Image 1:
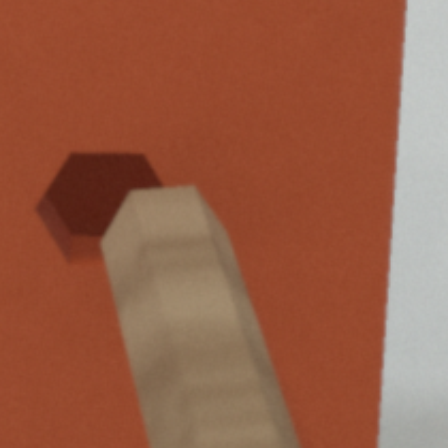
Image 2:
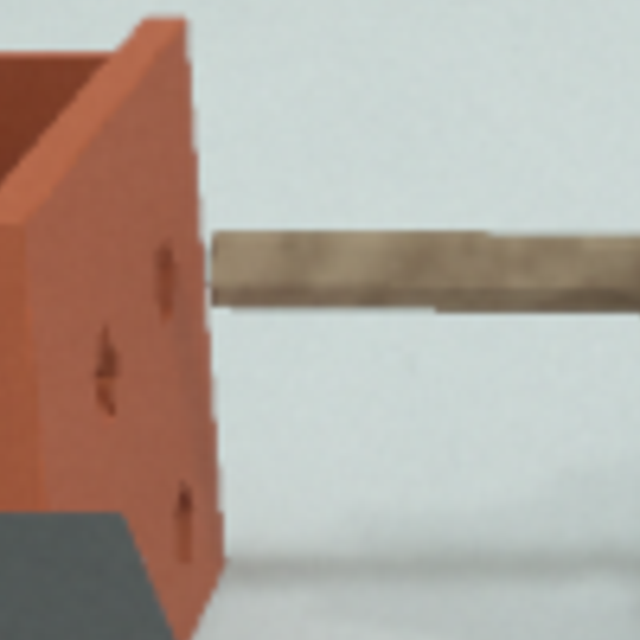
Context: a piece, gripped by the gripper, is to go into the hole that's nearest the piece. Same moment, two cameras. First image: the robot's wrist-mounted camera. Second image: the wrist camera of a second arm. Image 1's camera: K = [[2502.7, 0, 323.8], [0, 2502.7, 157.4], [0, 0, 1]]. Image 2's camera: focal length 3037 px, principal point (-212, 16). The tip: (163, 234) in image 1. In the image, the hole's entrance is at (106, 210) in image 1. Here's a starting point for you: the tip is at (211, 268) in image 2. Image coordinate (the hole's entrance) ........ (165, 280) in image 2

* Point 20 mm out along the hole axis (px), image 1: (102, 334)
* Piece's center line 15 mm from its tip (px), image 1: (193, 337)
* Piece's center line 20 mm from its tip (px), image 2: (390, 271)
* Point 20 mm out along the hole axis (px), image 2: (343, 283)
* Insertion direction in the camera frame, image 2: [-0.94, 0.02, 0.33]
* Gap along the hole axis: 4.4 mm
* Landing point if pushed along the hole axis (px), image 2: (173, 268)
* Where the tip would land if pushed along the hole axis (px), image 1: (162, 209)
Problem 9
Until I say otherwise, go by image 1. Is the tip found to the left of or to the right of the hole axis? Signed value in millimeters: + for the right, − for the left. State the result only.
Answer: 4.1
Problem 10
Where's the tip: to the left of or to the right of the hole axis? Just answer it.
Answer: Right
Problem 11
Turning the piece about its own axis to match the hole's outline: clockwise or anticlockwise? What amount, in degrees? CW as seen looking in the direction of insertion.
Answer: 3 deg clockwise
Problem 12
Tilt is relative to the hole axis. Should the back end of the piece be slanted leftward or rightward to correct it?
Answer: It should be slanted leftward.
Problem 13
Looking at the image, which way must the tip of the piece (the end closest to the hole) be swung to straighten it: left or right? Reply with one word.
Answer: right
